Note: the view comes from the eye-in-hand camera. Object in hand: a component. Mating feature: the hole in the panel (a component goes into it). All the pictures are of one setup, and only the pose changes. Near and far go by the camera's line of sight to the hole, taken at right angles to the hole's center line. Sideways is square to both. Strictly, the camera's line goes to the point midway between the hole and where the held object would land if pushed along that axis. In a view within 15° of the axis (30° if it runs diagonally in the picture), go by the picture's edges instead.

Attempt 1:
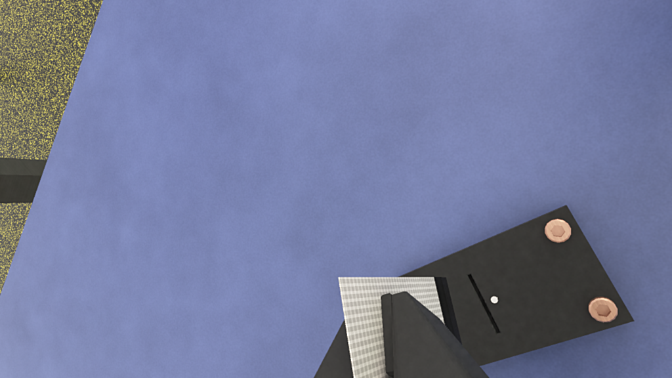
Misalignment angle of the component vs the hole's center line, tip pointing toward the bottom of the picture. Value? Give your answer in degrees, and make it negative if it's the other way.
10

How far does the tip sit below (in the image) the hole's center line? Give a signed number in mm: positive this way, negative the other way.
-2.6

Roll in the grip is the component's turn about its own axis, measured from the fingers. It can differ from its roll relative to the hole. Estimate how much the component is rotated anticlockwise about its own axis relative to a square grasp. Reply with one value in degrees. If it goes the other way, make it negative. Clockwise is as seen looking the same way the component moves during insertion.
-4

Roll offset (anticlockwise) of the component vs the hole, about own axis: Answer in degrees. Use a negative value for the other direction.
-10
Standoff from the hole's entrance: 21.6 mm

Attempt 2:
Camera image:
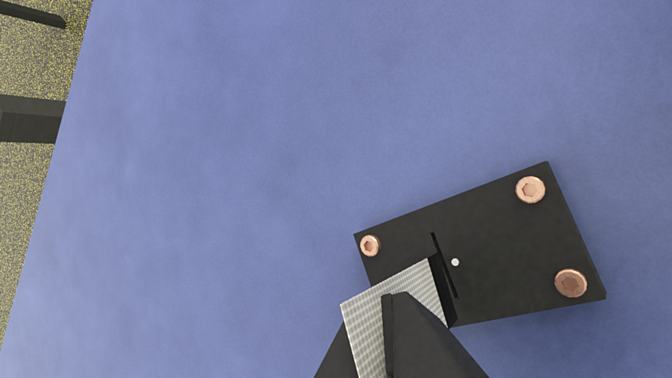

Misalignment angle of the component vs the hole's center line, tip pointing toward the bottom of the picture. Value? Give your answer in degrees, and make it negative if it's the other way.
2

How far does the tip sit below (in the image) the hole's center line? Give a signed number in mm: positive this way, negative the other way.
5.0

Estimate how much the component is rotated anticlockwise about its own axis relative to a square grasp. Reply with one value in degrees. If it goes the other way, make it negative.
-4

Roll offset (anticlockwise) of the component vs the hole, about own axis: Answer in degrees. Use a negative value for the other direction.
-4
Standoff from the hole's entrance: 2.4 mm

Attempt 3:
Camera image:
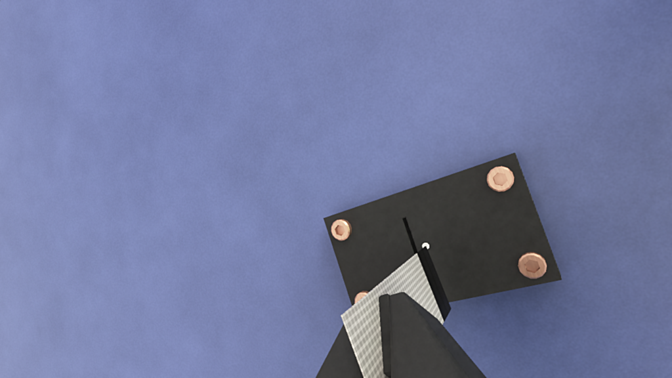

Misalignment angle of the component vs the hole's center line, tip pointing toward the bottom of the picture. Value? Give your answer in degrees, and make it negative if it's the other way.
0

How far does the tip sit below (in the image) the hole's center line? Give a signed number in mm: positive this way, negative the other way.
6.7

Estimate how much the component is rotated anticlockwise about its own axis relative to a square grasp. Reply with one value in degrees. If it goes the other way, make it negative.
0

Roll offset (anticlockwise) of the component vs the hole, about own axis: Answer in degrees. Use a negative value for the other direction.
3
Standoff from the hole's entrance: 3.4 mm

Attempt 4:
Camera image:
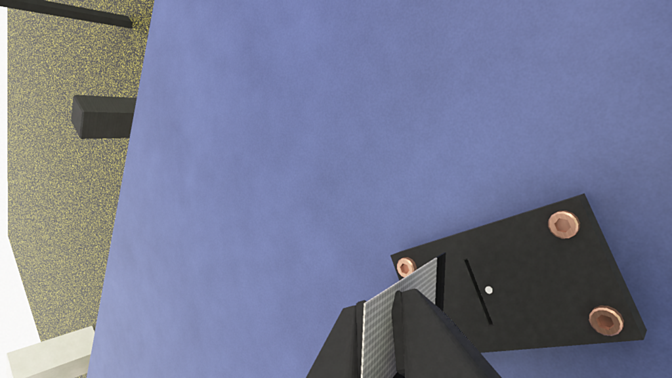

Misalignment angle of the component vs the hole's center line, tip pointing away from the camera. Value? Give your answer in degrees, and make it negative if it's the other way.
16

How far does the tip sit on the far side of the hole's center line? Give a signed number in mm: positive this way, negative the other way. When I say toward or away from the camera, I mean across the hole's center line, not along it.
1.7

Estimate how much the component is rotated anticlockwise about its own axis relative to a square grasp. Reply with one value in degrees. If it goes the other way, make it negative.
-24

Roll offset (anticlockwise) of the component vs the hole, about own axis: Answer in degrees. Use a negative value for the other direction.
-24
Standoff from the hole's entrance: 10.4 mm

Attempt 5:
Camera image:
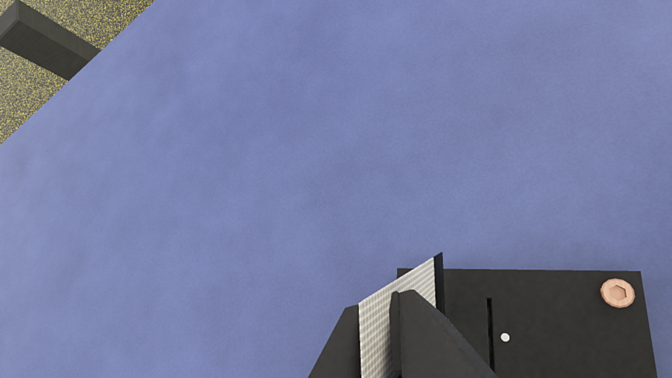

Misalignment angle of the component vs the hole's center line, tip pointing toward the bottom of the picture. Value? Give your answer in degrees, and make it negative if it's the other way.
-17

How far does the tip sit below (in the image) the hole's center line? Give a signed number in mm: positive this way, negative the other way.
-13.5

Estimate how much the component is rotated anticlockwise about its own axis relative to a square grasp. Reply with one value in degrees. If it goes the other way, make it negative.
-19

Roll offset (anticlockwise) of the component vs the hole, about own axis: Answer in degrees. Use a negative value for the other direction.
-2

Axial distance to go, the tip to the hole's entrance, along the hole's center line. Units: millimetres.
Unclear when looking along the axis: roughly 0 to 8 mm. A side view would settle it.

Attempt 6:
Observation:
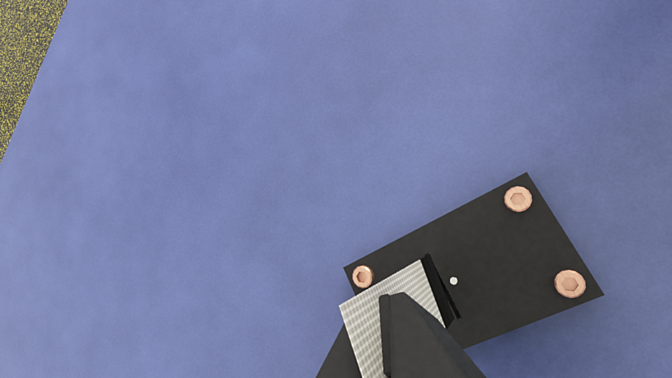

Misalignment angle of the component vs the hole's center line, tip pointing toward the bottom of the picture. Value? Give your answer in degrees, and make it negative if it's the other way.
-5

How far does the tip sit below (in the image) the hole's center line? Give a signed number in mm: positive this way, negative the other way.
-0.1

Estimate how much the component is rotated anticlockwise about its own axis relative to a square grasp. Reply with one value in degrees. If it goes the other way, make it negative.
0

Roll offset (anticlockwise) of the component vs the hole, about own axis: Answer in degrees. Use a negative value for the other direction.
-8

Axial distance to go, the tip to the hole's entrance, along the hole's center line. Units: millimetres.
Unclear when looking along the axis: roughly 0 to 7 mm. A side view would settle it.
